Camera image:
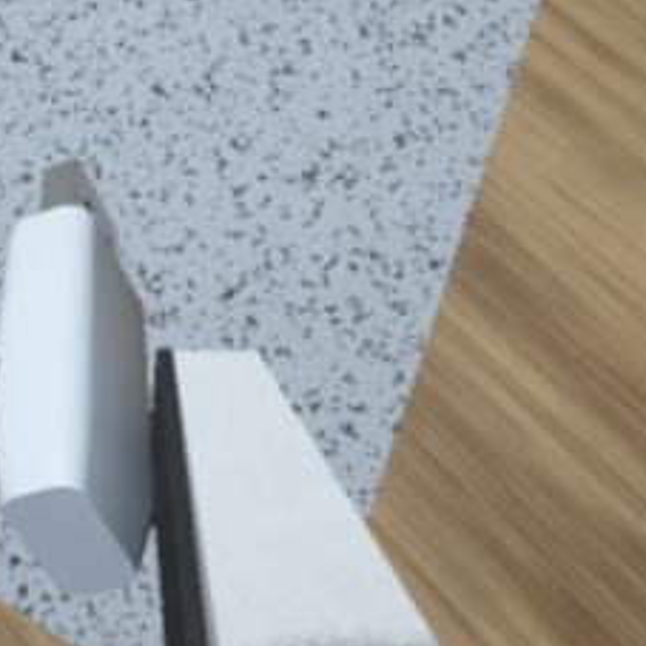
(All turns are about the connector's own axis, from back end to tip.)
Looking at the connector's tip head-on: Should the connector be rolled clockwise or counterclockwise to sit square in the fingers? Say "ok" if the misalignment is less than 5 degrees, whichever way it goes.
Counterclockwise
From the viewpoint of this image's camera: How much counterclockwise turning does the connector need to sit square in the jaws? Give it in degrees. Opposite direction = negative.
-24
